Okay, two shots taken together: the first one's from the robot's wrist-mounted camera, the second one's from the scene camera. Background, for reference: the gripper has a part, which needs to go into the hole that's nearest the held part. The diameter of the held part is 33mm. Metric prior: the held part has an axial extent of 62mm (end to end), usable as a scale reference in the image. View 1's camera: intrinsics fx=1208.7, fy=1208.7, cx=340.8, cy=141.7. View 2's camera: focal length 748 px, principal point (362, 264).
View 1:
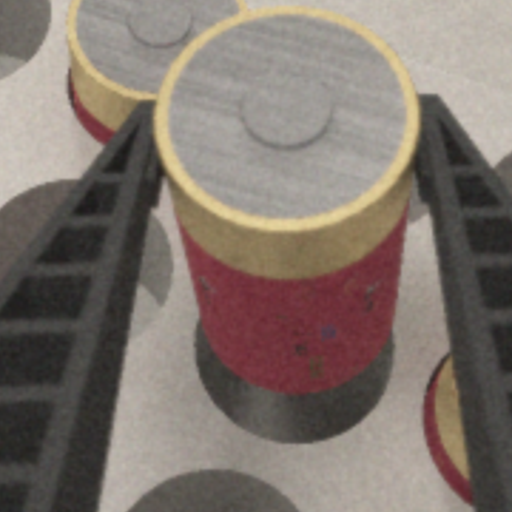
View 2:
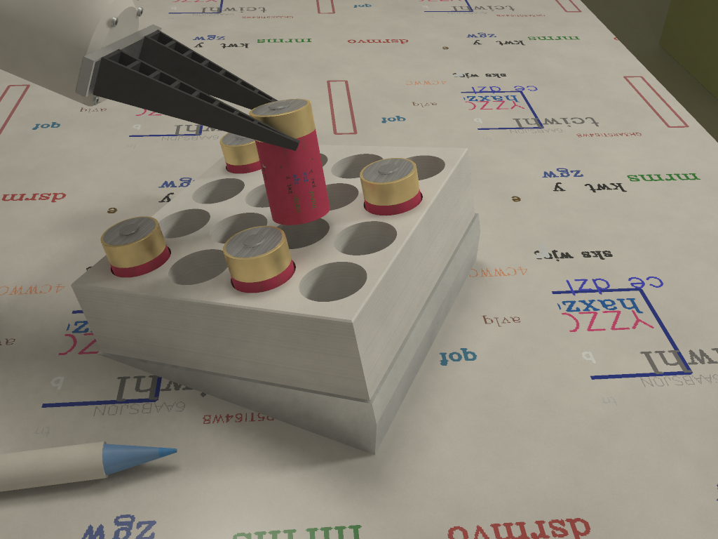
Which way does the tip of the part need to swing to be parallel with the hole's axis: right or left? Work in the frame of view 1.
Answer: left

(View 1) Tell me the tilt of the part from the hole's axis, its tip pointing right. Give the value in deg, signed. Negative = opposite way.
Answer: 7

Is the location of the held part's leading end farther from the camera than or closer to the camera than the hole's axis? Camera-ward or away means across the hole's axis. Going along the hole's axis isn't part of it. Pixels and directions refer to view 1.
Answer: farther
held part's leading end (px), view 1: (298, 299)
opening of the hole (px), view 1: (295, 344)
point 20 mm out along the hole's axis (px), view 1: (307, 301)
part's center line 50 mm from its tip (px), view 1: (289, 154)
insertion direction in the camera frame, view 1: [-0.13, 0.49, 0.86]
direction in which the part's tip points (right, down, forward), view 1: [-0.01, 0.50, 0.87]
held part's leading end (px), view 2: (301, 213)
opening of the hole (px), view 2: (299, 232)
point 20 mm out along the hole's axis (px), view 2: (291, 201)
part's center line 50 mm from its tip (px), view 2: (283, 127)
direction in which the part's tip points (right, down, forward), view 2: [0.15, 0.89, 0.43]
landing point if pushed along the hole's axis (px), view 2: (305, 231)
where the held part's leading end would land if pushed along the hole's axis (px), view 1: (291, 324)

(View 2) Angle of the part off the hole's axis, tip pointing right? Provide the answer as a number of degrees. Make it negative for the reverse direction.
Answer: -2

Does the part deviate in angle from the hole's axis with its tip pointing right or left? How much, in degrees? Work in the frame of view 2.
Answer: left, 2 degrees

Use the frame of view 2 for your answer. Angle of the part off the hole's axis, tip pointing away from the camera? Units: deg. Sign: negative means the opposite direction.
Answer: -7

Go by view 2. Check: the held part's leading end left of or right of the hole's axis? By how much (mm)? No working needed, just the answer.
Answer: right, 3.7 mm

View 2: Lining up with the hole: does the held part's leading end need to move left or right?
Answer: left
